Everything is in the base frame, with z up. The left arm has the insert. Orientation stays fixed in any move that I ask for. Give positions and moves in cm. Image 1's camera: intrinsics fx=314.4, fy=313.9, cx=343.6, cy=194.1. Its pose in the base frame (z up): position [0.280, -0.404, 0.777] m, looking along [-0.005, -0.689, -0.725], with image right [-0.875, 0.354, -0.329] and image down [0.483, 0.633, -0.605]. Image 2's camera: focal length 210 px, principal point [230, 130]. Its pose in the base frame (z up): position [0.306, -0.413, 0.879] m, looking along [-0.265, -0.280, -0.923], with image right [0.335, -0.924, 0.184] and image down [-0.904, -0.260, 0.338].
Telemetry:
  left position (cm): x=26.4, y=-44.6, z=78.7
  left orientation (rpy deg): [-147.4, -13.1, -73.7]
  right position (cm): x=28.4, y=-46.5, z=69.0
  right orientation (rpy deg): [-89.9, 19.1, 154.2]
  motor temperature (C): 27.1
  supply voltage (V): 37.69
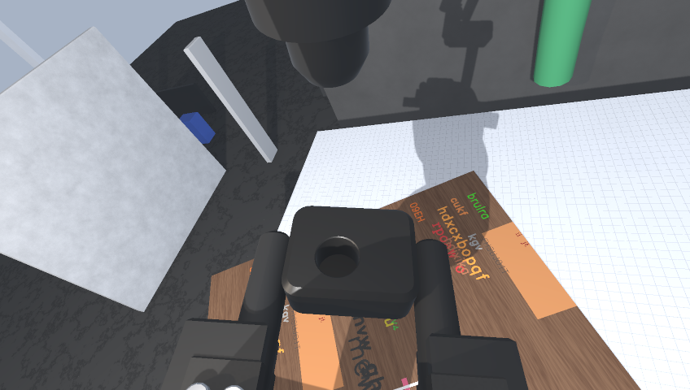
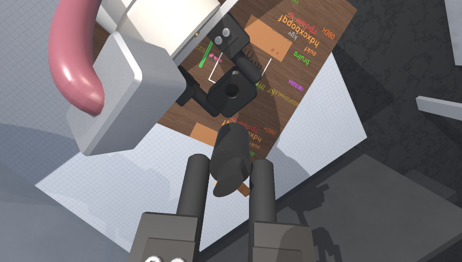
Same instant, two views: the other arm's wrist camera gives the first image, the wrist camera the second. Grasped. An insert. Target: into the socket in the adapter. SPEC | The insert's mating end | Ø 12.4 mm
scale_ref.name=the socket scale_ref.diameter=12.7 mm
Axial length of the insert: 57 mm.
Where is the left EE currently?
x=26.4, y=-44.6, z=78.7
